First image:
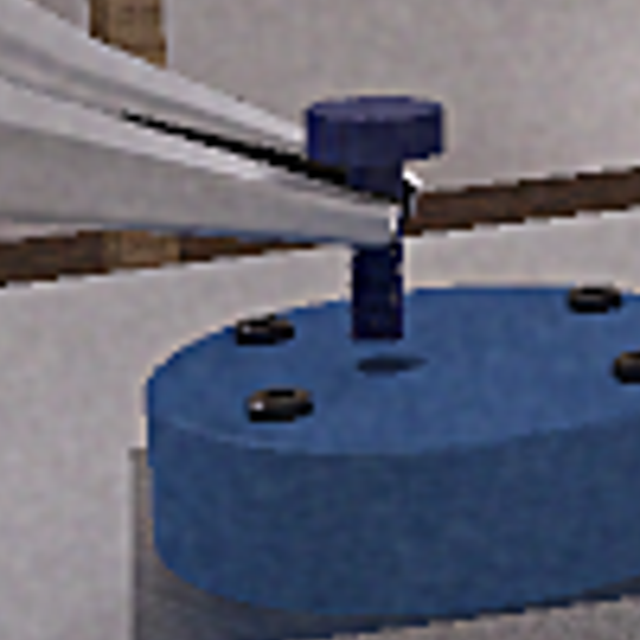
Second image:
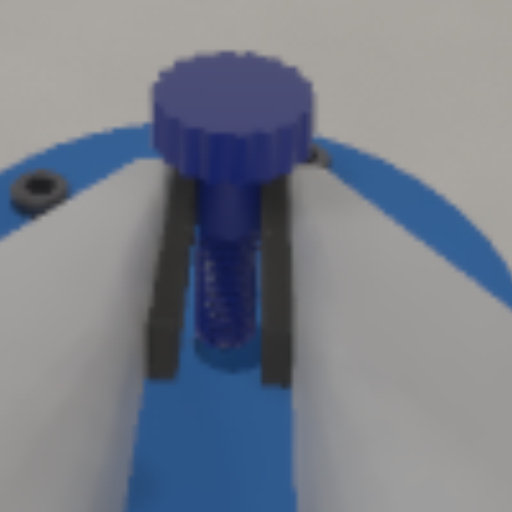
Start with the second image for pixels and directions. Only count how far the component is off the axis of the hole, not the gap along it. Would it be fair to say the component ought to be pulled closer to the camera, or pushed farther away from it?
pushed
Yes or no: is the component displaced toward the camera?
Yes
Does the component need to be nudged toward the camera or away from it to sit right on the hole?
Away from it
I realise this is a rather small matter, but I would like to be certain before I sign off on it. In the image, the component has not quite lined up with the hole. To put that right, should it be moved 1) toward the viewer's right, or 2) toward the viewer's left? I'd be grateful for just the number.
1
